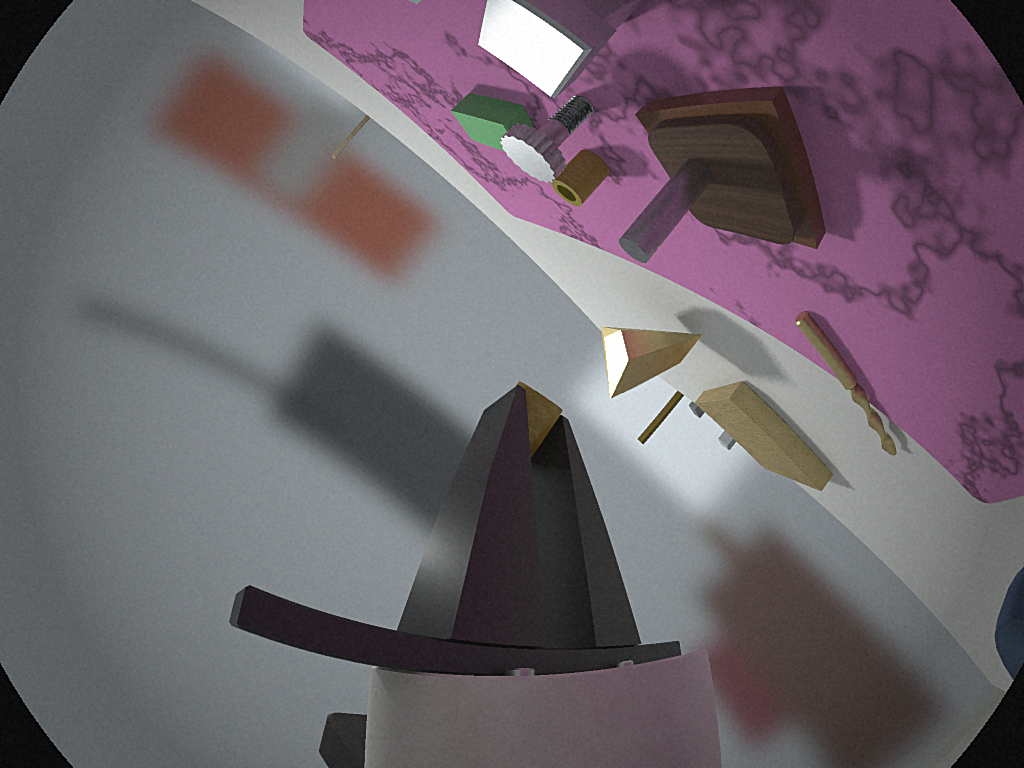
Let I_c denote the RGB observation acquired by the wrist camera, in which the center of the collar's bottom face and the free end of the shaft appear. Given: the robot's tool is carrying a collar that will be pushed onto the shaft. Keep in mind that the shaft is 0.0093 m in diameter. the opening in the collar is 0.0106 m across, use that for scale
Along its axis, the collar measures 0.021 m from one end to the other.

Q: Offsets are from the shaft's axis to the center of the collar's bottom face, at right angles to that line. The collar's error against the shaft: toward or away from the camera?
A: Away
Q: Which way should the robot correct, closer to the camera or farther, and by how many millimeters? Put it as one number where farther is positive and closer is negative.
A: -26.3 mm
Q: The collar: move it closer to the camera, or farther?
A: Closer
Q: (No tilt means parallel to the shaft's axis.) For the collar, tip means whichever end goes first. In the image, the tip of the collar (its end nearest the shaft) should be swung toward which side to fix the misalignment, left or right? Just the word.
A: right
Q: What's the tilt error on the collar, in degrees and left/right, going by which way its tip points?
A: 6° left
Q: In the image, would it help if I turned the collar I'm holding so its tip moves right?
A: Yes
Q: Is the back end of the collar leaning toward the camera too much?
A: Yes
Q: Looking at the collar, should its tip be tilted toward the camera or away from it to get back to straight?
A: toward
